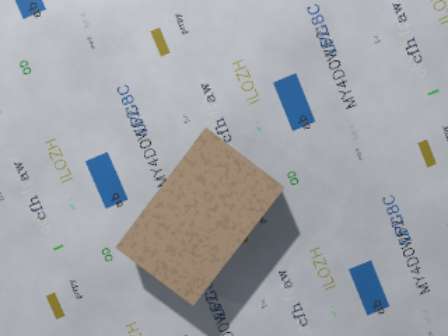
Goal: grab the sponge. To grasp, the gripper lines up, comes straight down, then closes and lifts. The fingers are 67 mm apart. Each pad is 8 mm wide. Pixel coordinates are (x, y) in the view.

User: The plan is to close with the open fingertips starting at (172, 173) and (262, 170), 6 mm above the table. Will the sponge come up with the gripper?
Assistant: No
